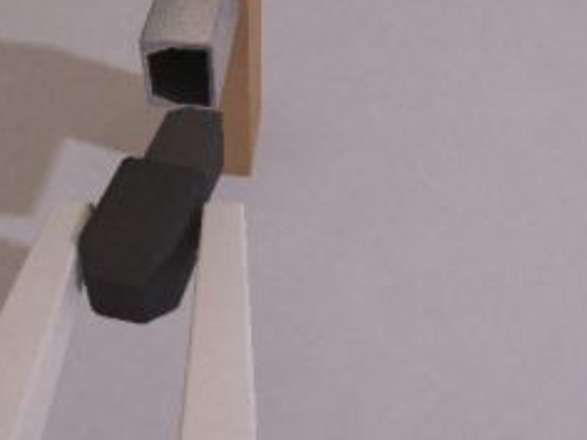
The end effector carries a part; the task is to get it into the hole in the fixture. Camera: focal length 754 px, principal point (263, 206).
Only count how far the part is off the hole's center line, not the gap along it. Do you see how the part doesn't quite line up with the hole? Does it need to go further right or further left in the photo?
It needs to go further left.

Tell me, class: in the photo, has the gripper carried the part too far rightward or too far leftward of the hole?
It has carried it too far rightward.

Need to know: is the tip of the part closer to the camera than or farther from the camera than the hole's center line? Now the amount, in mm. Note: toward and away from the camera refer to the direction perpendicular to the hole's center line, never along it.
Farther, 6 mm

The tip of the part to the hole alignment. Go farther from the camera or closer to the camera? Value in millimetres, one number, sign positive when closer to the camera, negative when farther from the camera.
+6

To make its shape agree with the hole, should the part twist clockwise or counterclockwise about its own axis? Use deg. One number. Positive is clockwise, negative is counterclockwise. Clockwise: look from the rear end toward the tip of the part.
+0.2

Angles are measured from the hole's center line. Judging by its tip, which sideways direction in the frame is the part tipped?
Right

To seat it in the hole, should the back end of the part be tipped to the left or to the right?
right
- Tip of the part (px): (196, 134)
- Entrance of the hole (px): (179, 77)
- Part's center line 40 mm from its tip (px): (123, 287)
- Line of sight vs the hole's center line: 41.6°
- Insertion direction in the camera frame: [0.11, -0.76, 0.65]
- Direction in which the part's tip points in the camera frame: [0.24, -0.69, 0.68]
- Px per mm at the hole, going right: 5.1
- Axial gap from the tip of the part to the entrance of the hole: 8 mm
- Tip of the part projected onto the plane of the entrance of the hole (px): (203, 107)
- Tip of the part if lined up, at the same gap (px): (171, 104)
